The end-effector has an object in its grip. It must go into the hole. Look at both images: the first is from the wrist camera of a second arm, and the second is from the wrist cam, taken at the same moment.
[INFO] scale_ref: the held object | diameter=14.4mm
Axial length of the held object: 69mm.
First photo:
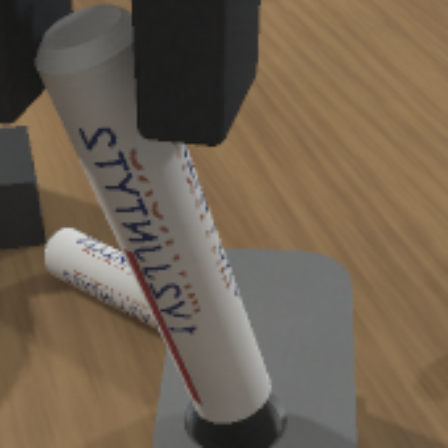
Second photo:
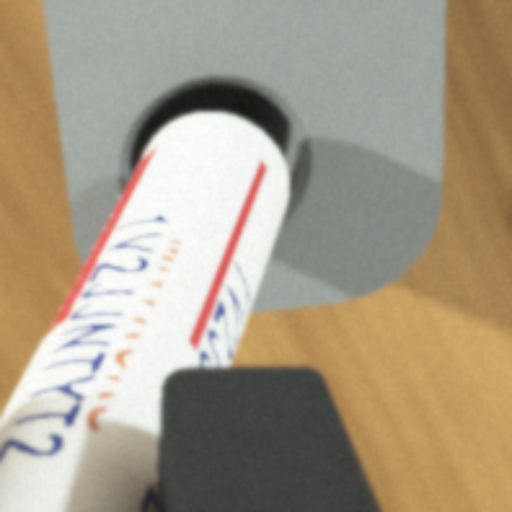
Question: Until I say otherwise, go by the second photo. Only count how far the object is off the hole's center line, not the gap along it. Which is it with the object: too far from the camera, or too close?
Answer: Too close to the camera, 1.0 mm.
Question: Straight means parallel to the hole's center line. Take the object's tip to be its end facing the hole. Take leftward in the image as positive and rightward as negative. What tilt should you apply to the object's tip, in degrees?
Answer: 16°
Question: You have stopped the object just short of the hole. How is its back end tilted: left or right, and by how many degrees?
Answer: Left, 16°
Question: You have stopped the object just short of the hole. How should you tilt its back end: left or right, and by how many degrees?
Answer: Right, 16°
